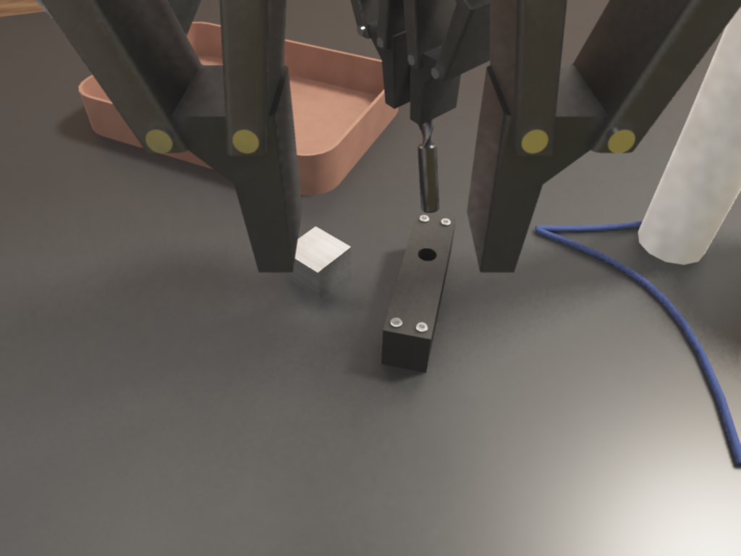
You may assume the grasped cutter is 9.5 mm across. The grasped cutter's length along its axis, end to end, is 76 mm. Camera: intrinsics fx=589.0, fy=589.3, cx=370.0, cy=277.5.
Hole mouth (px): (427, 254)
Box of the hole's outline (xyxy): [417, 248, 436, 261]
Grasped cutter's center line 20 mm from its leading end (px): (428, 172)
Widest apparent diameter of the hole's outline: 19 px
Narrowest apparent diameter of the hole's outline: 13 px
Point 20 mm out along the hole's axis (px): (430, 226)
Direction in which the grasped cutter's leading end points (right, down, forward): [0.09, 0.90, 0.42]

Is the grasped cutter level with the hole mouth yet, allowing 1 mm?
No
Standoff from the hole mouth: 30.0 mm

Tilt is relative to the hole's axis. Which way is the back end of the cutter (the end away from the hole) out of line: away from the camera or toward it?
Away from the camera

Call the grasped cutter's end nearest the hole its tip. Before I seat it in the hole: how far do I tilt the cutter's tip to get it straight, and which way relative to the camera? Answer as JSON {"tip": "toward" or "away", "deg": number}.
{"tip": "away", "deg": 19}

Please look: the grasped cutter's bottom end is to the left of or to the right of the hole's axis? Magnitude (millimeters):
1.0 mm left

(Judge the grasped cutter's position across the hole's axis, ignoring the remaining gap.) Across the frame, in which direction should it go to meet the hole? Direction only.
right

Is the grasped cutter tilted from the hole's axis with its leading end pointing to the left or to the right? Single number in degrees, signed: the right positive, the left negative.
+9

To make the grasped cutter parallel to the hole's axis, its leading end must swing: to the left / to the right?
Left
